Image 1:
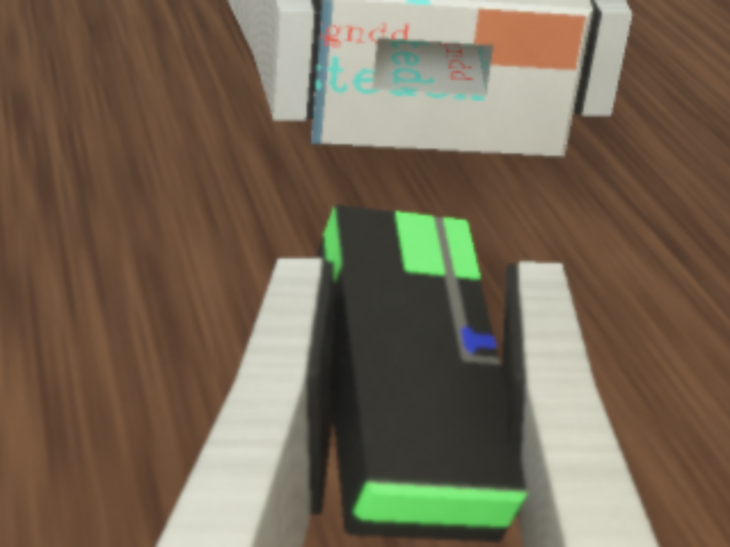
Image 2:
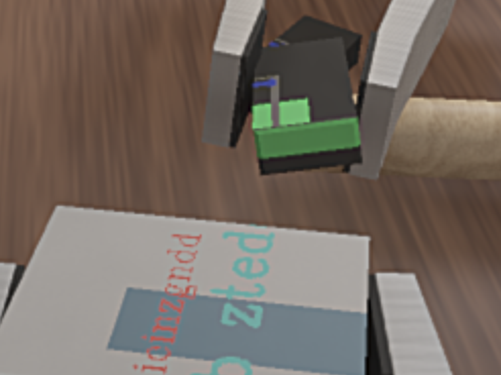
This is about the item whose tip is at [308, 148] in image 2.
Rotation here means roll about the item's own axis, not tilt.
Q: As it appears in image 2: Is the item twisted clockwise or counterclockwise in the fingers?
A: Counterclockwise
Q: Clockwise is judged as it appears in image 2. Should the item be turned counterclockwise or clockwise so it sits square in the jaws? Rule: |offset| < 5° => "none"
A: Clockwise
